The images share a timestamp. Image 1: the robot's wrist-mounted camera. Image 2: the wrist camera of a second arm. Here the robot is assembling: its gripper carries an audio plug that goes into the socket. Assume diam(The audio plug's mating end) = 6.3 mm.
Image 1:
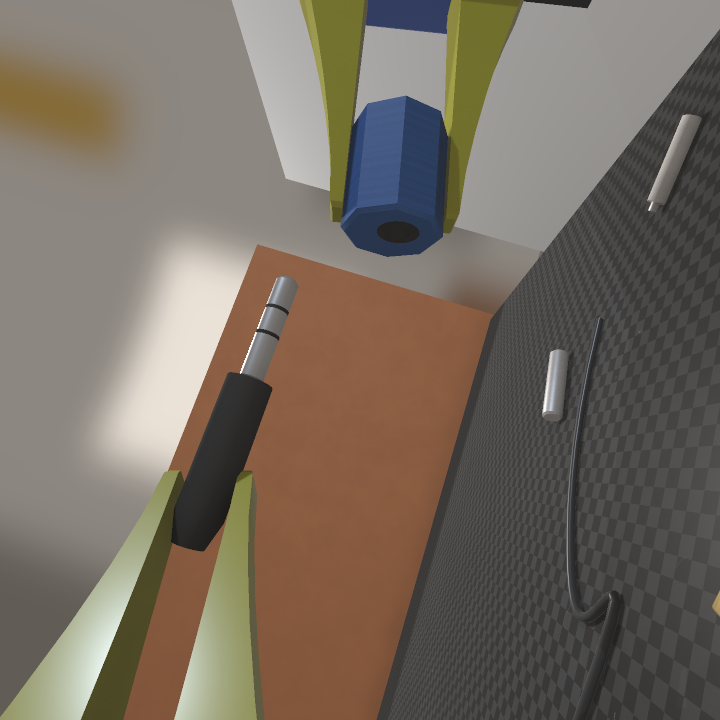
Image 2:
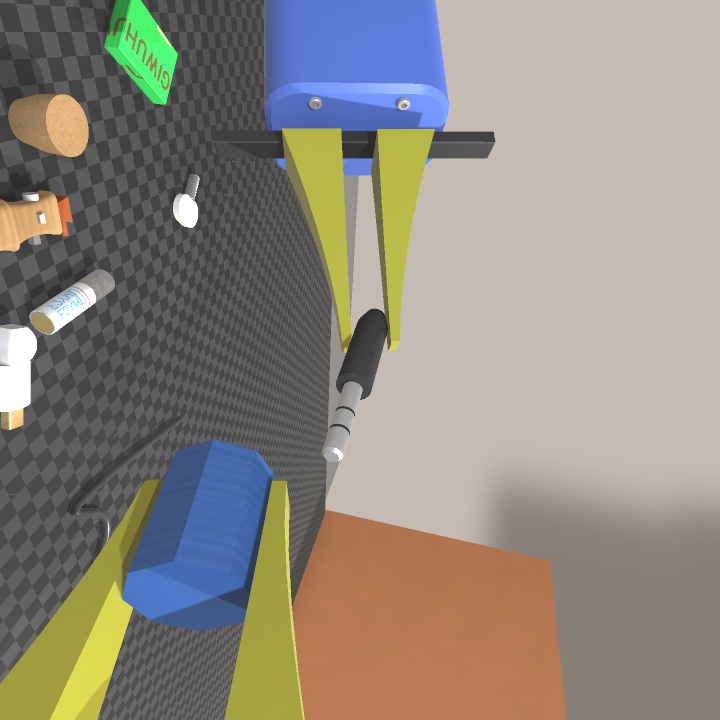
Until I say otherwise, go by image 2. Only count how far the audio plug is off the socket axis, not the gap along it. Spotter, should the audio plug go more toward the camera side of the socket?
Yes
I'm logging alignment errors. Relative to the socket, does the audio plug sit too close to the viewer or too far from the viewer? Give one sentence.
It sits too far from the viewer.
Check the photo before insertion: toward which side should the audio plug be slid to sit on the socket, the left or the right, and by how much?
The left, 29.5 mm
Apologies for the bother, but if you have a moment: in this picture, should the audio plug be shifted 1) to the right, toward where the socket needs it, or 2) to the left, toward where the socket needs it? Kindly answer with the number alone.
2
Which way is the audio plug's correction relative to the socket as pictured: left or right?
Left
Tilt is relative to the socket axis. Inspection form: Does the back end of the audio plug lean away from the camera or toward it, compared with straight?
The back end leans 5° toward the camera.
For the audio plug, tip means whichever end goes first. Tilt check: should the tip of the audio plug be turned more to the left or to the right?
right
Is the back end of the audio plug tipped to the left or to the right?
right
